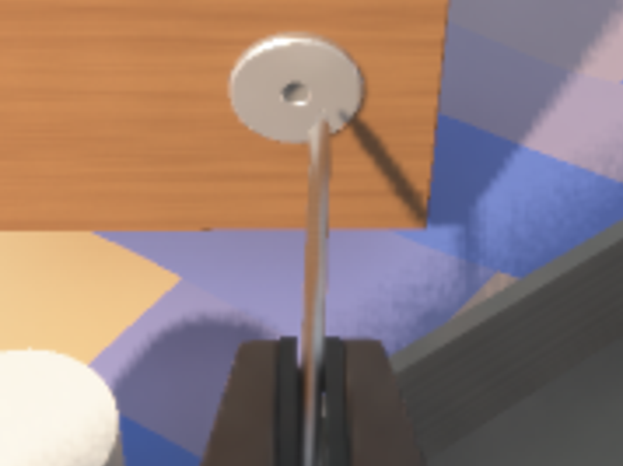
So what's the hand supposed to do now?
Swing the held workpiece's tail end 3 degrees to the right and 4 degrees nearer to the camera, pivoting on its tip. Shift the held workpiece 3 mm to the left and 1 mm further from the camera. Then guide it straight in.
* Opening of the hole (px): (295, 94)
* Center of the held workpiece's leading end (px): (321, 109)
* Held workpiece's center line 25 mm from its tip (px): (315, 262)
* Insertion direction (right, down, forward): [-0.02, -0.72, 0.70]
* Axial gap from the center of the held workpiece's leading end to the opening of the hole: 4 mm
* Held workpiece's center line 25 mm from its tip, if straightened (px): (326, 250)
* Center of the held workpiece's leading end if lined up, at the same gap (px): (296, 115)
